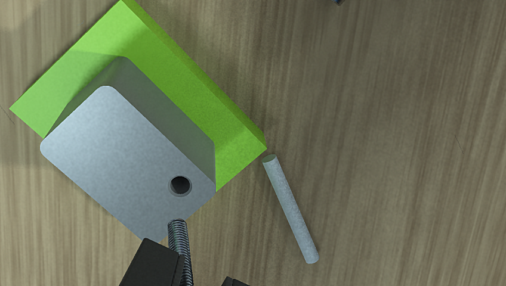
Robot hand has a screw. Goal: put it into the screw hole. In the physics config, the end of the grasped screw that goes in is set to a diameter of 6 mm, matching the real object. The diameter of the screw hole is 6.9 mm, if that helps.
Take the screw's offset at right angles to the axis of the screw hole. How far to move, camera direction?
3.3 mm away from the camera.

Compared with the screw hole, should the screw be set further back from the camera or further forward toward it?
Further back

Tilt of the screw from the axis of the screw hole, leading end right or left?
left

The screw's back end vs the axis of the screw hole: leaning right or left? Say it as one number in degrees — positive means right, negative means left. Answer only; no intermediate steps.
+6

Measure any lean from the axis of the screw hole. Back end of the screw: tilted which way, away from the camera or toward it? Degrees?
Away from the camera, 3°

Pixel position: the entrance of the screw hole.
(179, 186)

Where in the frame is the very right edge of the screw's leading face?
(186, 226)

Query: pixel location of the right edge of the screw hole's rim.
(189, 187)

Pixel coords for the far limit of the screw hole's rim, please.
(179, 195)

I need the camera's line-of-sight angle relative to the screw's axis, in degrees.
34 degrees

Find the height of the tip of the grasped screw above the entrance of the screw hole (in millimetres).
33.6 mm

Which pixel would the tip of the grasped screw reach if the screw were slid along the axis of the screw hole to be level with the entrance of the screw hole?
(181, 177)

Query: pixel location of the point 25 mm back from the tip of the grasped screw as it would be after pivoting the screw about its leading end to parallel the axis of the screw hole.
(172, 274)
